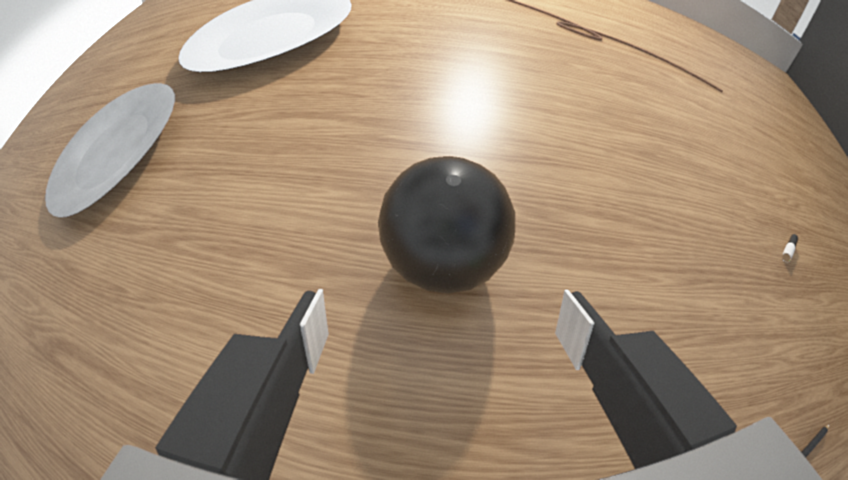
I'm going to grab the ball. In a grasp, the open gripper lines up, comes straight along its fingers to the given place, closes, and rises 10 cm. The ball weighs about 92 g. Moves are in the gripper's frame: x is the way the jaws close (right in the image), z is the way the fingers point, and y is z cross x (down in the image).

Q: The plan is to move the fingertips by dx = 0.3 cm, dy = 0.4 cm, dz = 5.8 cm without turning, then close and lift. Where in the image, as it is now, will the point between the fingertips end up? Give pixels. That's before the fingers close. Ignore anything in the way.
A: (443, 259)

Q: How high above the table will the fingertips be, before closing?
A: 2.3 cm

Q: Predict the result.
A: It's held firmly, and lifts cleanly.
